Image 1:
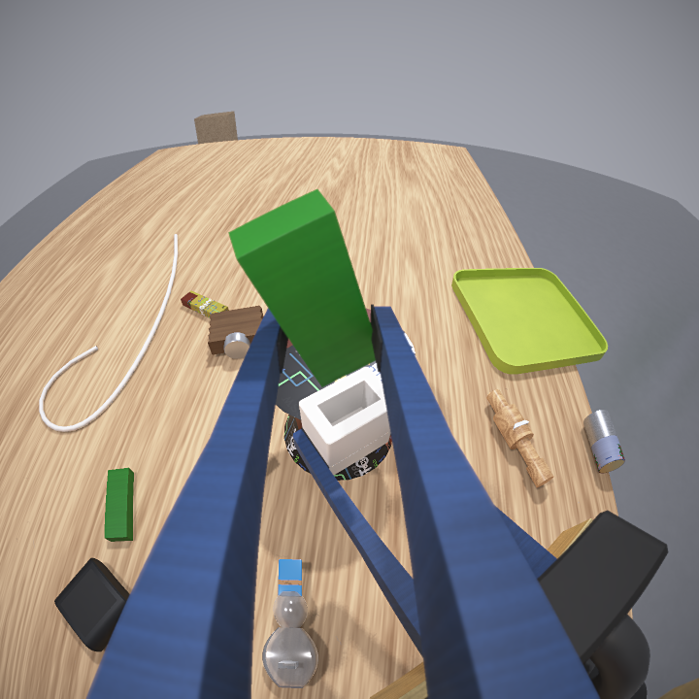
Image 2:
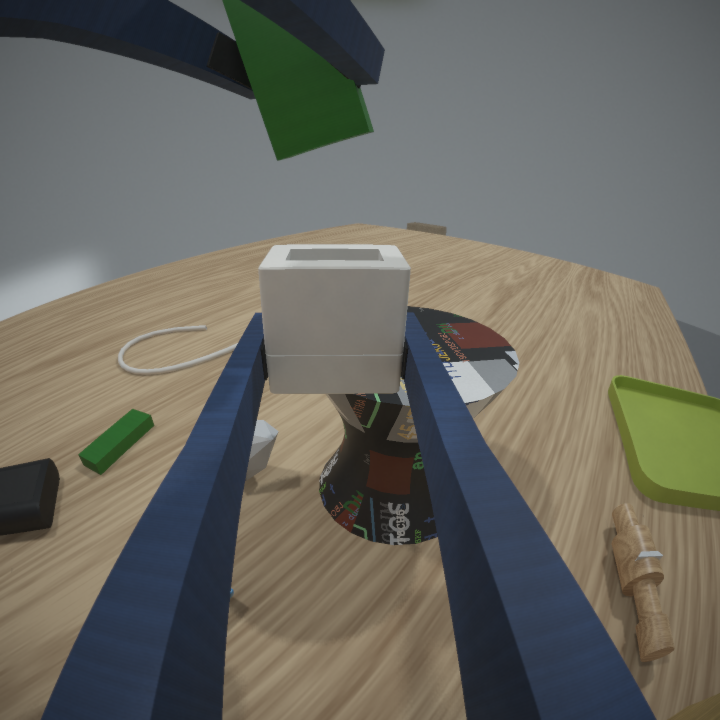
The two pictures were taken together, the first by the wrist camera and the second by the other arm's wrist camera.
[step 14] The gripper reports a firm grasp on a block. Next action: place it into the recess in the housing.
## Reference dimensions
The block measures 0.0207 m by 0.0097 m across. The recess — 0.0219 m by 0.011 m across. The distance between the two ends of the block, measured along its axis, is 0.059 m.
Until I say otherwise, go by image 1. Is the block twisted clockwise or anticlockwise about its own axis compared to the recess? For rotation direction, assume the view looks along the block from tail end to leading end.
clockwise
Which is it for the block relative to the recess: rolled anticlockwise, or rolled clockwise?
clockwise
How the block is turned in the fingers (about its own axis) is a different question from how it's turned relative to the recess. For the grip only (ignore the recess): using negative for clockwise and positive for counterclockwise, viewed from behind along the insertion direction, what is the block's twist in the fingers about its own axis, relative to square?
22°
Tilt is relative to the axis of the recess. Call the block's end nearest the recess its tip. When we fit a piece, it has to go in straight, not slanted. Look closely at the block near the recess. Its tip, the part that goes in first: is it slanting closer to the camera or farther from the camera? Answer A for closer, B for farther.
B
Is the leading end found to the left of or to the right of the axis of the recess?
left
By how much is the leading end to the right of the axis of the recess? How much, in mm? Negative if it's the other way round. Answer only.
-2
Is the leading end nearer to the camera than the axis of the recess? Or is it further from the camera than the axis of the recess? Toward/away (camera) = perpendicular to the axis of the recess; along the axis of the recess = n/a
nearer
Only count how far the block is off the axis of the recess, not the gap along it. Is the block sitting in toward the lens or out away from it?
in
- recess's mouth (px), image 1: (349, 402)
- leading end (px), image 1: (345, 361)
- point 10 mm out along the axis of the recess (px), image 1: (350, 387)
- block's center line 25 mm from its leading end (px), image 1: (324, 316)
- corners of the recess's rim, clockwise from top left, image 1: (316, 405), (364, 379), (381, 399), (332, 426)
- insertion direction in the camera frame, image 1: [-0.03, 0.66, 0.75]
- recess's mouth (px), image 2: (334, 254)
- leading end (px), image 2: (326, 145)
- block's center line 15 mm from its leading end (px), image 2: (306, 84)
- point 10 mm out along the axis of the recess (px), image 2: (335, 212)
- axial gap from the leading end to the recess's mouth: 25 mm
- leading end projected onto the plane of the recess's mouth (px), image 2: (325, 253)
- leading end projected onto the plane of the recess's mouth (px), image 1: (343, 404)
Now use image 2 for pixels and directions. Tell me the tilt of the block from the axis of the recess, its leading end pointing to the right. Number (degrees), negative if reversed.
18
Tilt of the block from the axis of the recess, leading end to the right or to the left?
right
